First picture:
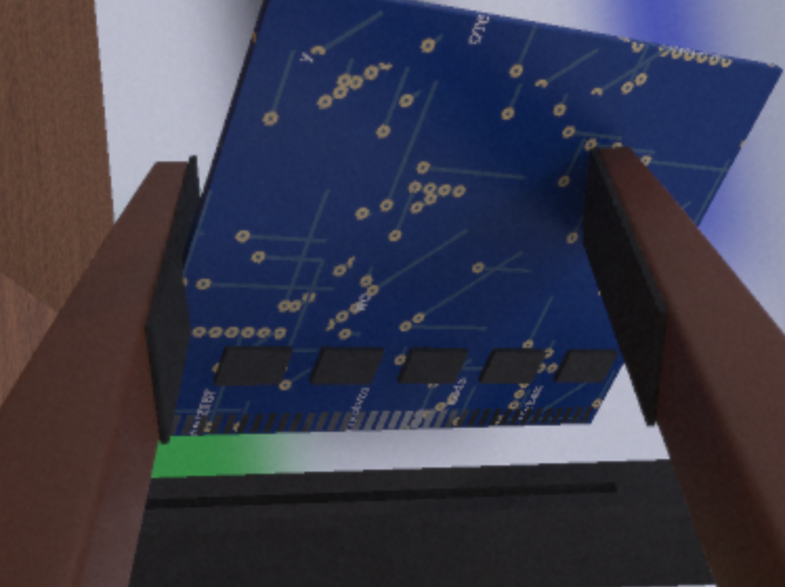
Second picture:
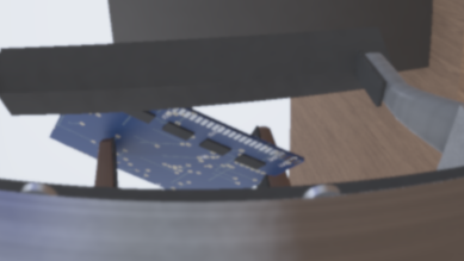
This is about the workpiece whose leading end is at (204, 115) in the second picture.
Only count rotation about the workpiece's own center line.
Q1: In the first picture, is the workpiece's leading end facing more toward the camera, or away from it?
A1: Away
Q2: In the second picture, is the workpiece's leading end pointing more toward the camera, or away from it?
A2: Toward
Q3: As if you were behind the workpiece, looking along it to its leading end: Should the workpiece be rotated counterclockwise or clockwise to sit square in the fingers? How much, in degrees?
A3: 22.0° clockwise
